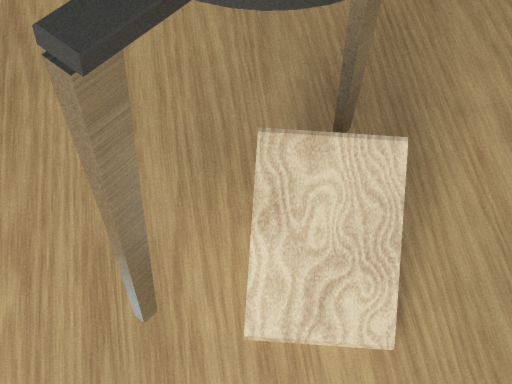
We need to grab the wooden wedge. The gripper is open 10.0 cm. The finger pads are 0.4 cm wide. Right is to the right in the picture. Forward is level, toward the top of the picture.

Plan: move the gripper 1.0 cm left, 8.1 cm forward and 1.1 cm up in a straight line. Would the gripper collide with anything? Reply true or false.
false
